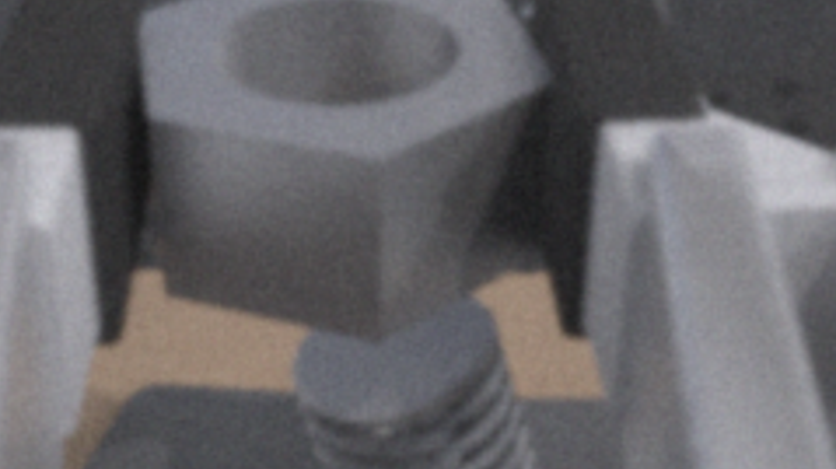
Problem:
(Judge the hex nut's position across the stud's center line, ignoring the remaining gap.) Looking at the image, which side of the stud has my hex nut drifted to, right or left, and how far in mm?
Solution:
Left, 1.1 mm

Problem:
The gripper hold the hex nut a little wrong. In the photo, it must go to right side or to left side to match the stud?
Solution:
Right side

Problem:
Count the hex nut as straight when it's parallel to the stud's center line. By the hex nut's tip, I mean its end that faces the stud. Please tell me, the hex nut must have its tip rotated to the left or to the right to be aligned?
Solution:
To the right.

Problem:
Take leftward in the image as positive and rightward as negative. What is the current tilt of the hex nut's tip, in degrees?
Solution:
14°

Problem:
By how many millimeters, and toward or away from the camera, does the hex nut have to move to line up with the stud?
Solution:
3.4 mm toward the camera.
